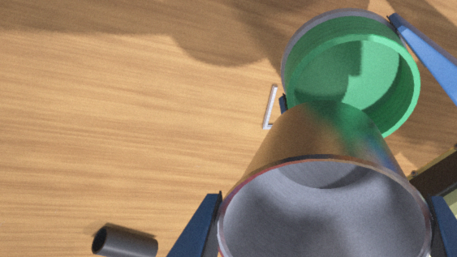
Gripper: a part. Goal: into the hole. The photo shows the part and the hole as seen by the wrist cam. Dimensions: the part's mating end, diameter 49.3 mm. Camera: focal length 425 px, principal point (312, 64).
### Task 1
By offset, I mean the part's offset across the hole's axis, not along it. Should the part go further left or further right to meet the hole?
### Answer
right

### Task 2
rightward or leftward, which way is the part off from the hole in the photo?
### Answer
leftward

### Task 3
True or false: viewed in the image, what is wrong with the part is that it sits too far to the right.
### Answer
False

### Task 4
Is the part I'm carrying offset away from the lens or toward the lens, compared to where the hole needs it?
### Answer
It's offset away from the lens.

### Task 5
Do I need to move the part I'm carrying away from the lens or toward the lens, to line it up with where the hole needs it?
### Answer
I need to move it toward the lens.

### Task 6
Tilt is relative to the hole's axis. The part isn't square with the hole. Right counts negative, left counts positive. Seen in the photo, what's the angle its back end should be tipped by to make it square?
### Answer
-8°

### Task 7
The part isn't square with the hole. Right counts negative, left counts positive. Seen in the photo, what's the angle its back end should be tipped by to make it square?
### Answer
-8°

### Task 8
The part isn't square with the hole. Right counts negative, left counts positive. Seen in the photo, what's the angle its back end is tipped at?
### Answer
8°
